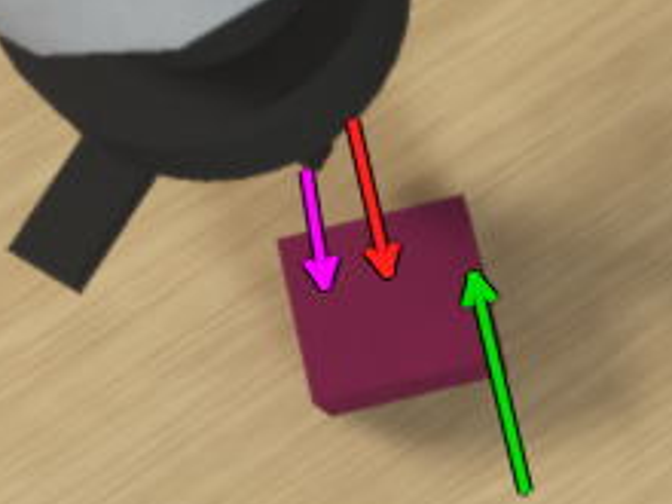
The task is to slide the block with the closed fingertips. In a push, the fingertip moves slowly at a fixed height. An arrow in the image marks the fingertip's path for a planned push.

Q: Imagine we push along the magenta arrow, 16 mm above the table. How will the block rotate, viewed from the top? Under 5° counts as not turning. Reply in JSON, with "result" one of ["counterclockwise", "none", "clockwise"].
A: {"result": "counterclockwise"}
